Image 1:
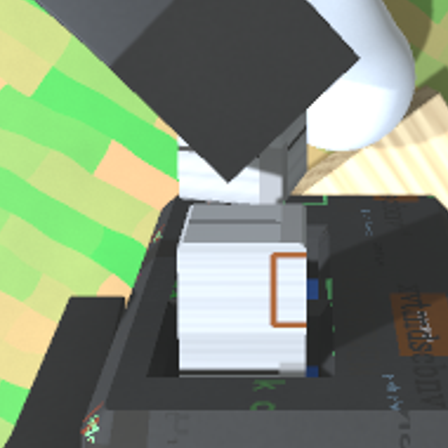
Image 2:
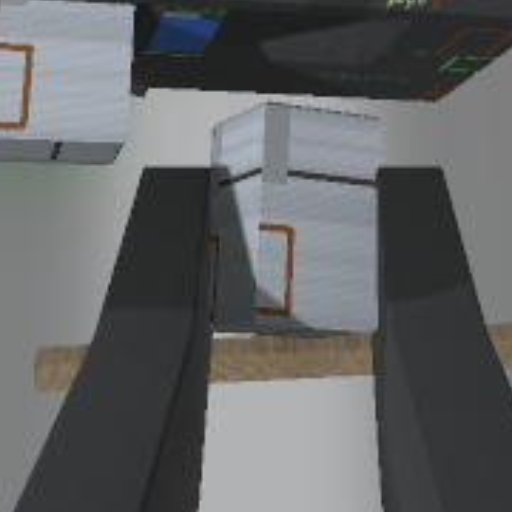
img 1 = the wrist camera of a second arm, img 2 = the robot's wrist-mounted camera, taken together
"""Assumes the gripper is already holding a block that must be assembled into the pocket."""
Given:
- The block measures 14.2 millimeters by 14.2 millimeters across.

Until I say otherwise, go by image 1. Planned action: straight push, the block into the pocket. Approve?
Not yet. Tilt the block's back end 2.0° away from the camera, pivoting on its tip. Twist it 13.9° counterclockwise, as seen from its back end. Move the block 1.4 mm right. Then slide it straight in.
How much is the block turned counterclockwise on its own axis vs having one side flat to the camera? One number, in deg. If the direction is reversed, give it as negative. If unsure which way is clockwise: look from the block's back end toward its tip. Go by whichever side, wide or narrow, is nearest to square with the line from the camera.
-17.0
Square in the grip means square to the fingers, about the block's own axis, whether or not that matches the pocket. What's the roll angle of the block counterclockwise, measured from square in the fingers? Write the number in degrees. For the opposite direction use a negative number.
-25.9
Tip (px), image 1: (245, 187)
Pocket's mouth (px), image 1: (255, 250)
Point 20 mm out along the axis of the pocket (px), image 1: (255, 113)
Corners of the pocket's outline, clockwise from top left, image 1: (198, 228), (318, 228), (319, 275), (186, 275)
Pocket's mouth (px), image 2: (302, 39)
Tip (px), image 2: (296, 120)
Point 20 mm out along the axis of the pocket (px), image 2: (301, 216)
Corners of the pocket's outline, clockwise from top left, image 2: (240, 13), (397, 23), (357, 62), (214, 54)
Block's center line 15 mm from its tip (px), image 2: (290, 258)
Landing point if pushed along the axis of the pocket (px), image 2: (297, 35)
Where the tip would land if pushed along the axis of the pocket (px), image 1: (245, 253)
